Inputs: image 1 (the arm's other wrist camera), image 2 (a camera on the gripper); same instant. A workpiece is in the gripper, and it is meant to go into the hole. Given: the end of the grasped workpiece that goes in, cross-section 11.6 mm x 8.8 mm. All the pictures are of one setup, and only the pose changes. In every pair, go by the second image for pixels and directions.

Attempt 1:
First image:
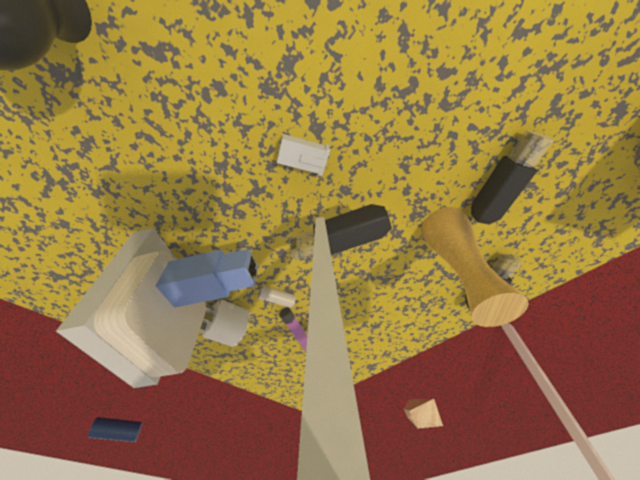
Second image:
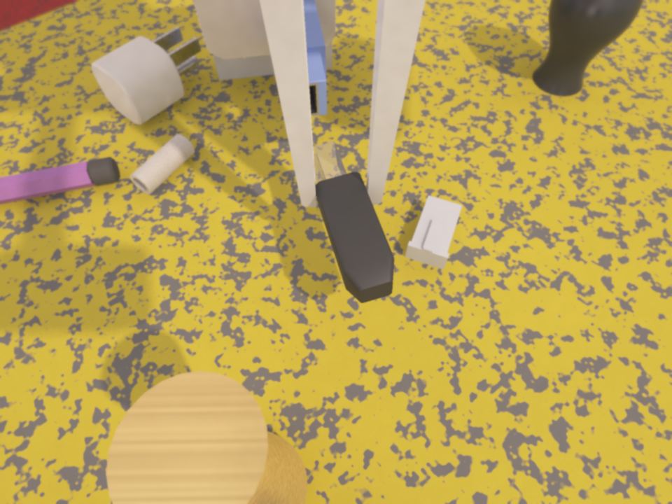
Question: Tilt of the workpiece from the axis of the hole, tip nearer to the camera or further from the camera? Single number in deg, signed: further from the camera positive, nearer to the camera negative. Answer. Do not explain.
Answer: -1.4
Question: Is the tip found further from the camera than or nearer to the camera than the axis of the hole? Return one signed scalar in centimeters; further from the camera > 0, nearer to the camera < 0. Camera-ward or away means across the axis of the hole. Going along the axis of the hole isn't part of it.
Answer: 0.4
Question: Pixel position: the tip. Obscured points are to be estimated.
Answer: (325, 155)

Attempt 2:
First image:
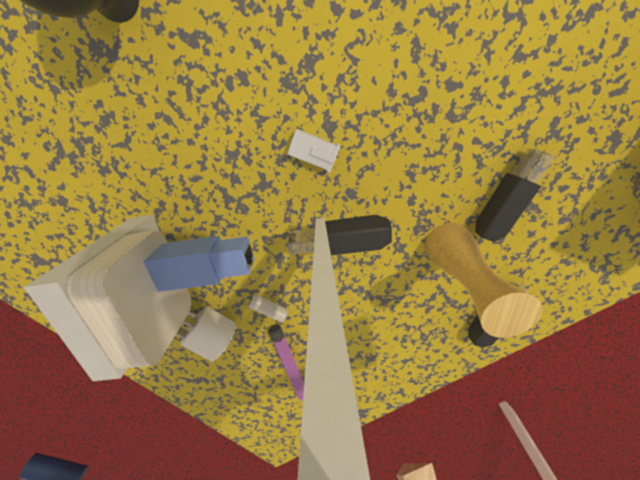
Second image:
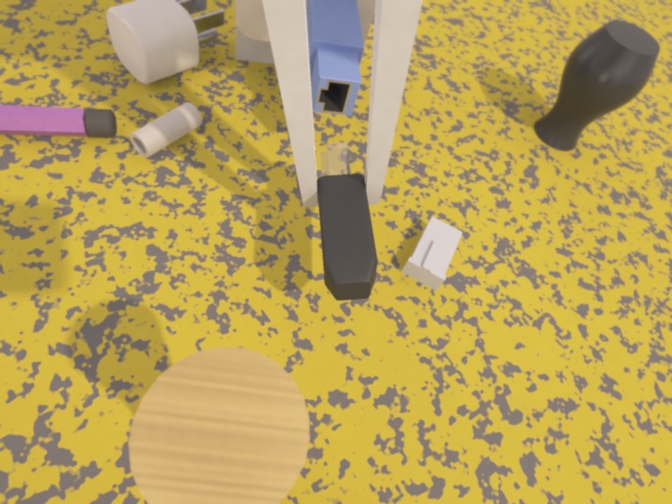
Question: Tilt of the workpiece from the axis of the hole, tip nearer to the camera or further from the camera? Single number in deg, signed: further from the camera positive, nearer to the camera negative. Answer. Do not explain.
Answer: 2.9
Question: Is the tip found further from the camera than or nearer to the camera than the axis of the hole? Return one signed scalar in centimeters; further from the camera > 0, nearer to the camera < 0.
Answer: 0.7
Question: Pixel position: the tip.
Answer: (336, 155)

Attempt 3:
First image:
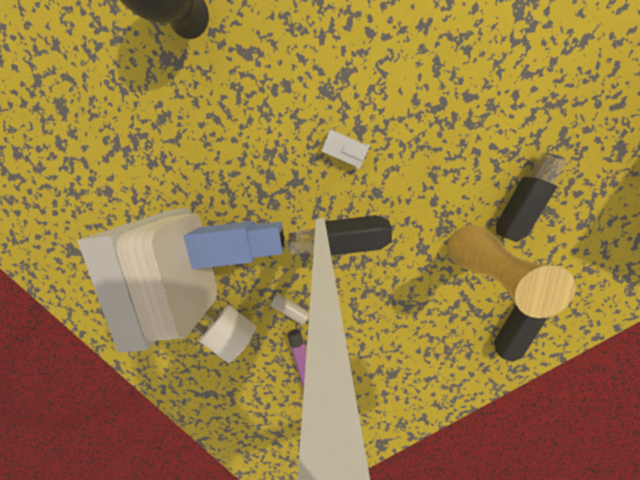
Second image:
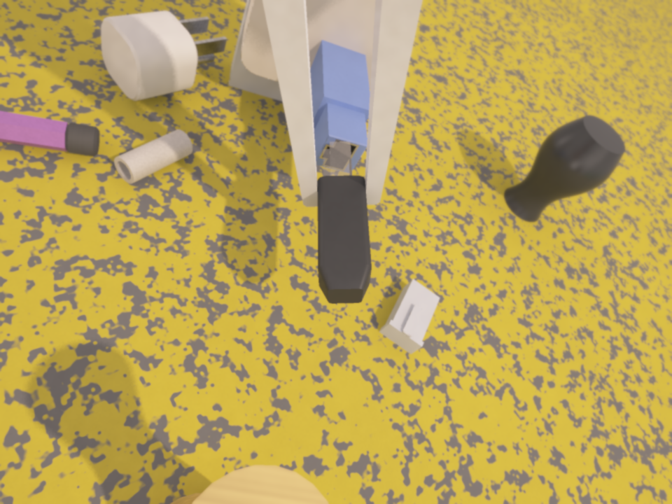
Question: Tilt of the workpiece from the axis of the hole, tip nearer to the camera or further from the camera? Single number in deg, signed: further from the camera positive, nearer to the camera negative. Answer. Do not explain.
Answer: -0.9
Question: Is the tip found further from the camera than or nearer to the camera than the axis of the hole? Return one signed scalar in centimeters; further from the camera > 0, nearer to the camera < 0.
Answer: -0.5
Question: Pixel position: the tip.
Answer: (339, 153)

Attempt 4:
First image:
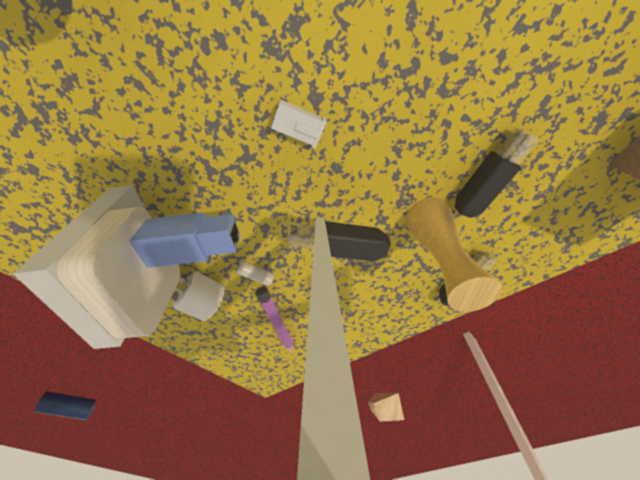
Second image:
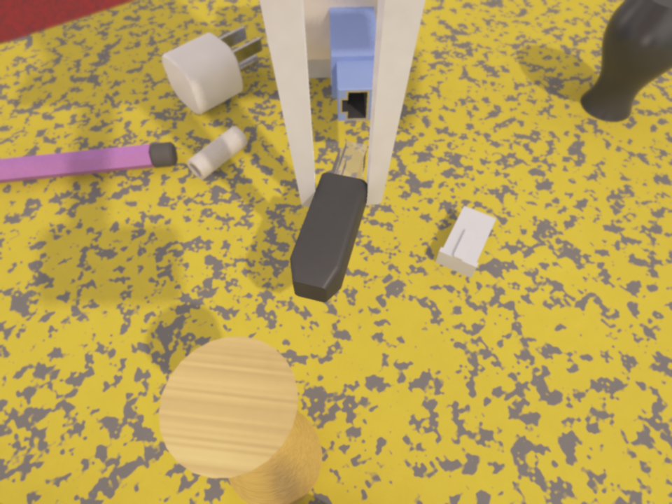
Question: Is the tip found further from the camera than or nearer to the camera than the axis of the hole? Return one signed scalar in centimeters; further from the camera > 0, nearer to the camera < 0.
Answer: -0.4
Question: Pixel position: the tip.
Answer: (356, 155)

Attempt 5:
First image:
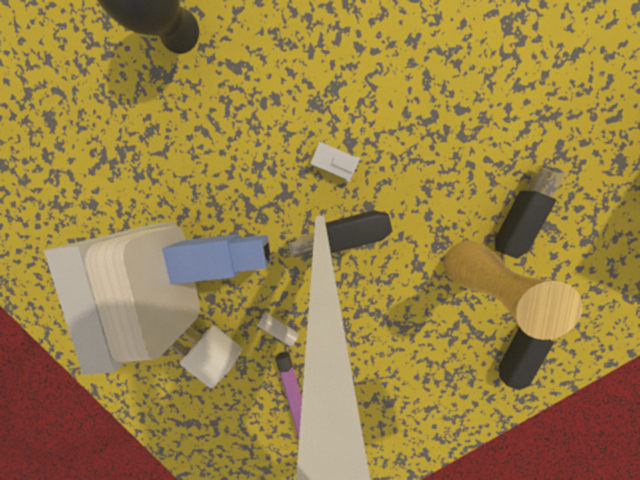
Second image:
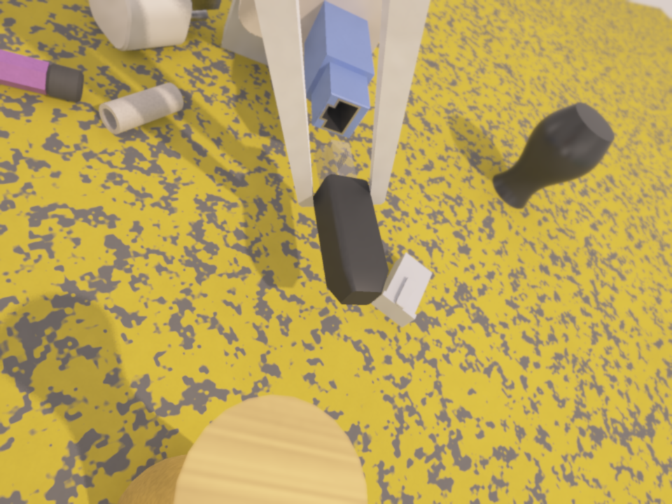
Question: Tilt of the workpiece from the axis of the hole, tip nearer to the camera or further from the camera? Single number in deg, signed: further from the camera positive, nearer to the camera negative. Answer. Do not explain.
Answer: -4.2
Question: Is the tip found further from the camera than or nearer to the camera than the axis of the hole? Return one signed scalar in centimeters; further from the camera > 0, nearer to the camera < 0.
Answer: 0.4
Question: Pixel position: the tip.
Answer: (332, 152)

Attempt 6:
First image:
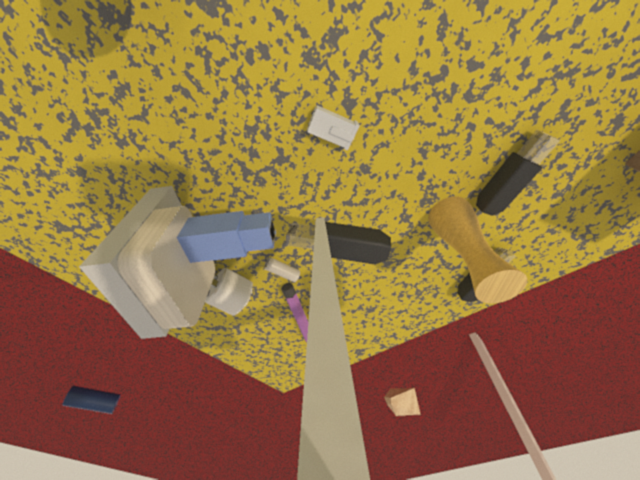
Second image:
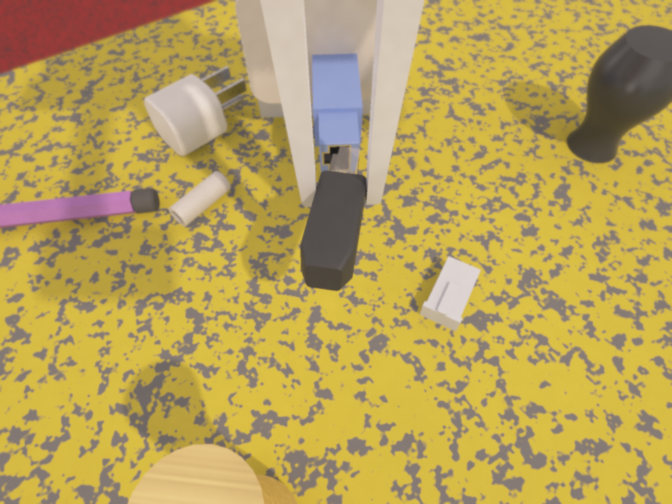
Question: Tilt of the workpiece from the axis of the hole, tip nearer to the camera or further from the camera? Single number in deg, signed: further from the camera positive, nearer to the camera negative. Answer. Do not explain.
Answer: 11.8
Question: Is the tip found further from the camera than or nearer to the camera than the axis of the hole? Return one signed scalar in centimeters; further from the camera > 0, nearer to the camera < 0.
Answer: -0.9
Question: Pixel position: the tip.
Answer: (349, 161)
